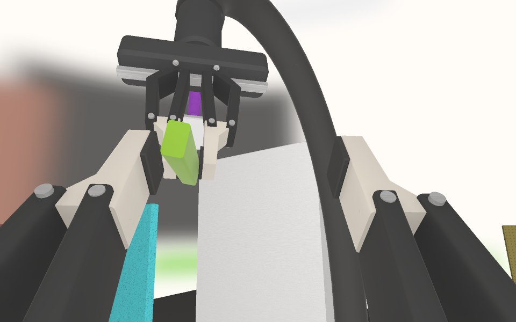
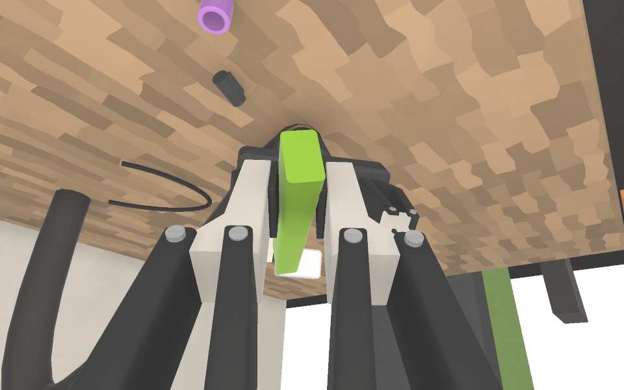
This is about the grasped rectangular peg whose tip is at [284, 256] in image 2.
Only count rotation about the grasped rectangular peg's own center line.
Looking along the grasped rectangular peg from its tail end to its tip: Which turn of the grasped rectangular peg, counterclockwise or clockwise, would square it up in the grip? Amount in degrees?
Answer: Clockwise, 9°

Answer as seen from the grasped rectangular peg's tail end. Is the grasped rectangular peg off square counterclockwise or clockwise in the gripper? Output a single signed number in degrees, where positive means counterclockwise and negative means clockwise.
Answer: +9

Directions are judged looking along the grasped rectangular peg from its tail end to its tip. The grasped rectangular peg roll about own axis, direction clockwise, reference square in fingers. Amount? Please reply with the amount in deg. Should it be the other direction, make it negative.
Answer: -9
